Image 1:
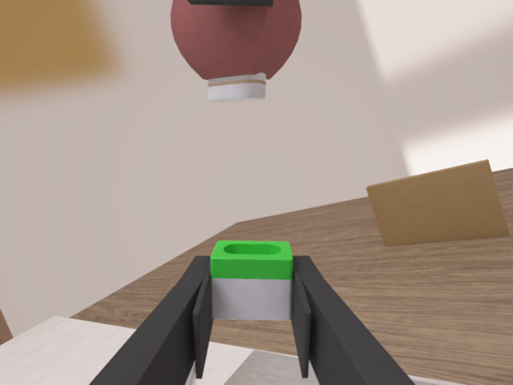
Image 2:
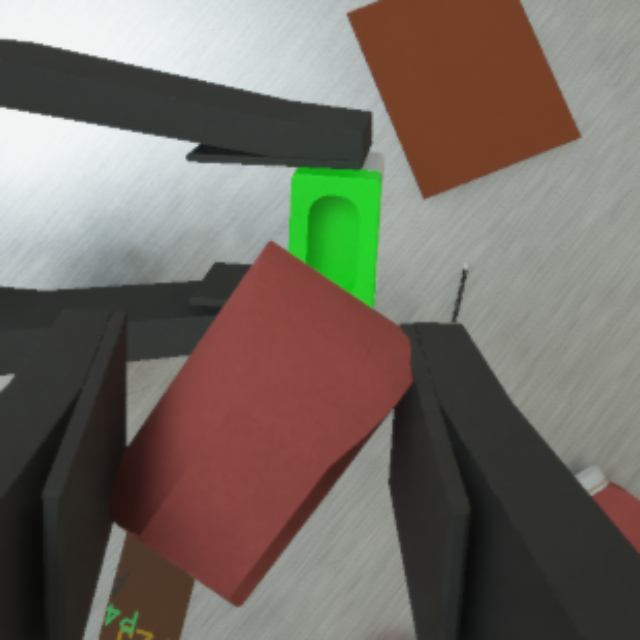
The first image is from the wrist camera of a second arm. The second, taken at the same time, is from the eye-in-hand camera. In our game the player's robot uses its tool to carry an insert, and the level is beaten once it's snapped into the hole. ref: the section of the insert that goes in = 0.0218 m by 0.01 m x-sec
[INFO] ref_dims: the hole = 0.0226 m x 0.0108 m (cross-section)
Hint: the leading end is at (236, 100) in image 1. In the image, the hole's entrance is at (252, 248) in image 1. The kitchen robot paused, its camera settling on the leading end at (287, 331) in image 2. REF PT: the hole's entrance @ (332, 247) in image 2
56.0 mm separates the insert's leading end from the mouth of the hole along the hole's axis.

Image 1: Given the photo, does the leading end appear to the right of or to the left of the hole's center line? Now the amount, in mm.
5.8 mm left

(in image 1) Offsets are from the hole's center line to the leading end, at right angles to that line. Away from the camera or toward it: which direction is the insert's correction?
Away from the camera.

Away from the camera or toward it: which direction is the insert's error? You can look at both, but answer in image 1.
Toward the camera.

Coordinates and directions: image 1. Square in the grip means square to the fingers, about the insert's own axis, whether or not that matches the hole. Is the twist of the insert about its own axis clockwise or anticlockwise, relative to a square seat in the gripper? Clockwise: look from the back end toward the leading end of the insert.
clockwise

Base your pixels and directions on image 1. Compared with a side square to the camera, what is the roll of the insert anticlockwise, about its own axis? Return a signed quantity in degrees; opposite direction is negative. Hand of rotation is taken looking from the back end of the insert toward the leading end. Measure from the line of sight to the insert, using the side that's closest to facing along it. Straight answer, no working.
-36

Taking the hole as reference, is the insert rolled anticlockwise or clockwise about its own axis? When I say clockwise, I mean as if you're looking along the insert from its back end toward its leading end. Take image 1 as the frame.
clockwise
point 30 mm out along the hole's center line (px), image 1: (252, 173)
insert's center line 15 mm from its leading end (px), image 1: (236, 54)
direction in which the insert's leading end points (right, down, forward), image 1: [0.00, 0.98, 0.19]
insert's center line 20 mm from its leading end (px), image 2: (266, 393)
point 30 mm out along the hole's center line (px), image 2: (317, 302)
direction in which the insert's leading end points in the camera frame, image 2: [0.15, -0.18, 0.97]
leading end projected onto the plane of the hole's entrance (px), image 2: (322, 220)
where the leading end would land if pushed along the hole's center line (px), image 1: (237, 250)

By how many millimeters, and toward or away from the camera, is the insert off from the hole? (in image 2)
5.0 mm toward the camera.

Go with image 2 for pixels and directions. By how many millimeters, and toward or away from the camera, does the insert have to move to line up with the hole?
5.0 mm away from the camera.

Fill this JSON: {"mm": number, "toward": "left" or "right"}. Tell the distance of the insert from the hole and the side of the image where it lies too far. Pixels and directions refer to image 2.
{"mm": 3.5, "toward": "left"}

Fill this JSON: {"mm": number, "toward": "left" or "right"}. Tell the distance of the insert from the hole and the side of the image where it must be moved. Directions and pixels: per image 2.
{"mm": 3.5, "toward": "right"}
